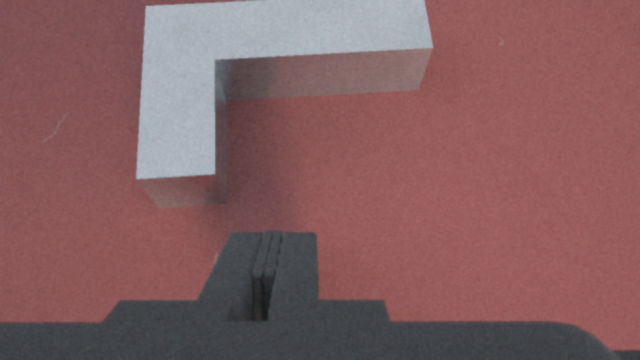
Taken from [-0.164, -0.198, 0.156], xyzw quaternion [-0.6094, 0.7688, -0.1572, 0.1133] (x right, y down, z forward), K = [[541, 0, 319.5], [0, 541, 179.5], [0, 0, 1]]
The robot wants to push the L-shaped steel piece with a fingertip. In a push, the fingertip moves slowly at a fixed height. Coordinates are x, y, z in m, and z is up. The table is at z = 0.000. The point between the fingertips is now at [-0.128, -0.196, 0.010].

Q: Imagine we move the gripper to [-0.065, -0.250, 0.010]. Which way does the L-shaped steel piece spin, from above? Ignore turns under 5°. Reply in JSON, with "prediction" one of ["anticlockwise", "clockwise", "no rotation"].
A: {"prediction": "anticlockwise"}

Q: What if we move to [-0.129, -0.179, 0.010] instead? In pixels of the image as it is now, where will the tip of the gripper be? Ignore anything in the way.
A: [212, 282]

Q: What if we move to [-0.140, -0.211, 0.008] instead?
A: [338, 295]

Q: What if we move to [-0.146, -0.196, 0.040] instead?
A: [282, 313]
